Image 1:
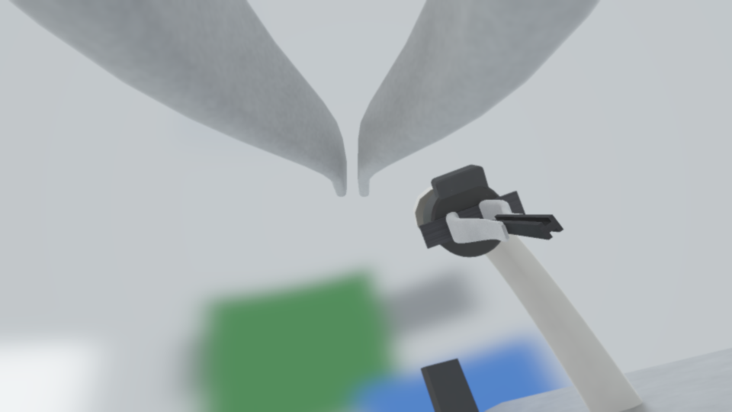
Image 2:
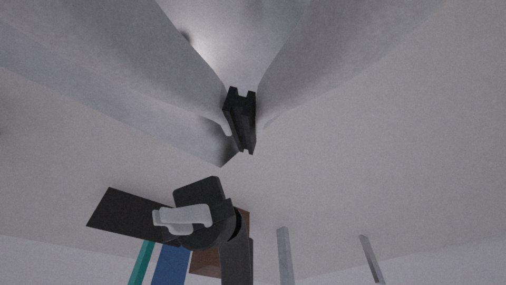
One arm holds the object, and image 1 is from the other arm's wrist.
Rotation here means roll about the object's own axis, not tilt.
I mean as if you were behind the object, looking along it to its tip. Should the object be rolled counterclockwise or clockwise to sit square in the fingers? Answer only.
counterclockwise

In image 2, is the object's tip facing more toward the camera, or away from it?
away
